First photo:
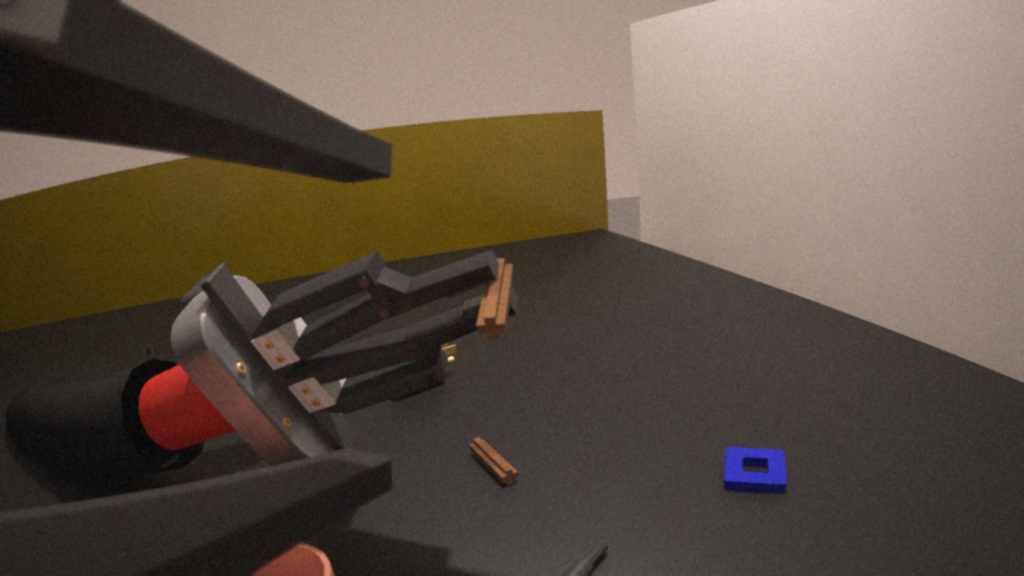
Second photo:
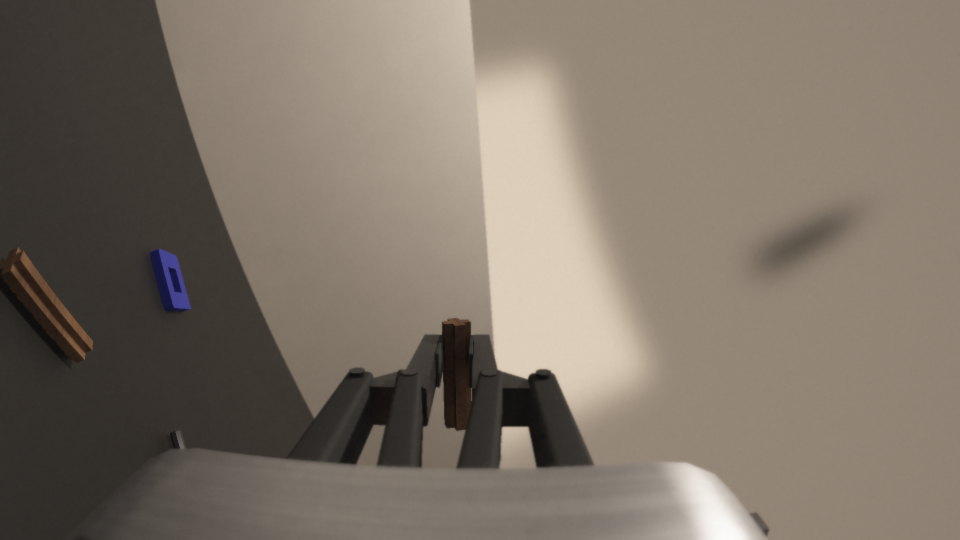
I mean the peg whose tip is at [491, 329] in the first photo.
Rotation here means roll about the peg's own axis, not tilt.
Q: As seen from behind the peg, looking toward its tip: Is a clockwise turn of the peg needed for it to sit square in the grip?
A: yes
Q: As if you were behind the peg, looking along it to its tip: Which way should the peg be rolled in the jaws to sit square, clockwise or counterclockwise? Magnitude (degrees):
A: 19° clockwise
